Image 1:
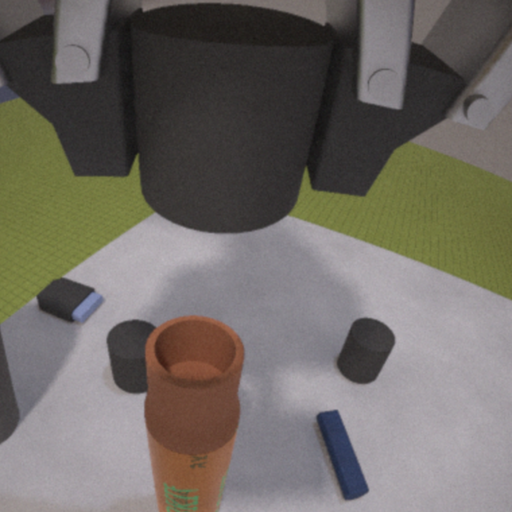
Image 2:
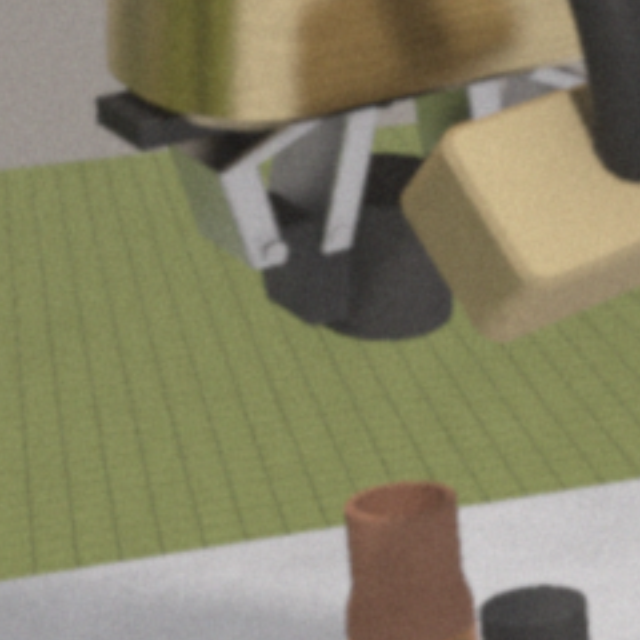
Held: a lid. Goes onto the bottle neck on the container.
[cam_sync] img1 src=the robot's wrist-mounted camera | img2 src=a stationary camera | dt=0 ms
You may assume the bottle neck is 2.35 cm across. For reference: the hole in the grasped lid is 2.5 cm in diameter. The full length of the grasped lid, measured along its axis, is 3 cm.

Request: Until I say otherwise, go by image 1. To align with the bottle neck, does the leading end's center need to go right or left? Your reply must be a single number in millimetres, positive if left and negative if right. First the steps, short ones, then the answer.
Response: Leading end at (220, 181), bottle neck at (195, 347)
Gap along the axis ≈ 39.6 mm
Pushed straight on, it lands at (206, 336)
Its miss has a component of 10.6 px right
Scale that way ≈ 4.21 px/mm
Offset = 10.6 / 4.21 = 2.5 mm
Answer: 2.5
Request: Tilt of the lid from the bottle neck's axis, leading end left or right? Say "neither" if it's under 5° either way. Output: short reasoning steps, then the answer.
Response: Leading end at (220, 181)
20 mm back along its center line: (228, 78)
If it were straight, that would be at (231, 72)
The difference has a component of 2.4 px left
At about 6.36 px/mm, that's 2.4 / 6.36 = 0.4 mm
Its rear end leans asin(0.4 / 20) = 1° that way, so its leading end points right
Answer: neither
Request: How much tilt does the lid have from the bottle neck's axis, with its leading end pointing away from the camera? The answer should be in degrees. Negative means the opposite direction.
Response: 13
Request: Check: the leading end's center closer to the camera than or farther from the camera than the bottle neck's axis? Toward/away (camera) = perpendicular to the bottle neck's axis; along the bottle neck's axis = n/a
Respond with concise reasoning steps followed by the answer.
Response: Image 1: leading end at (220, 181), bottle neck at (195, 347)
Image 2: leading end at (382, 310), bottle neck at (400, 499)
Let g be the gap along the axis, d the offset away from image 1's camera, and s the offset to the right in image 1
s ≈ 2.5 mm
In image 1 it looks 30.0 mm out along the axis: 0.68 g + 0.73 d - 0.01 s = 30.0
In image 2 it looks 39.0 mm out along the axis: 0.94 g + 0.27 d + 0.18 s = 39.0
Solving: g = 39.9 mm, d = 4.0 mm
Answer: farther
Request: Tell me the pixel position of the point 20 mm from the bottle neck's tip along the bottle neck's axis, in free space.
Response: (199, 279)
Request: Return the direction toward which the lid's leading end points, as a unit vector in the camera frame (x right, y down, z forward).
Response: [-0.08, 0.61, 0.79]
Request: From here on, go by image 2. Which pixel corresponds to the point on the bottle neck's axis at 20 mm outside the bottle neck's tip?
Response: (392, 407)
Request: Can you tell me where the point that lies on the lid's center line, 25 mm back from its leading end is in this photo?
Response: (386, 200)
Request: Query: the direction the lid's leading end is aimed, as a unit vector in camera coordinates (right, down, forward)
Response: [-0.10, 0.93, 0.35]
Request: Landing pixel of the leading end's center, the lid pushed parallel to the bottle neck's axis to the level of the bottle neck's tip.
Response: (398, 491)
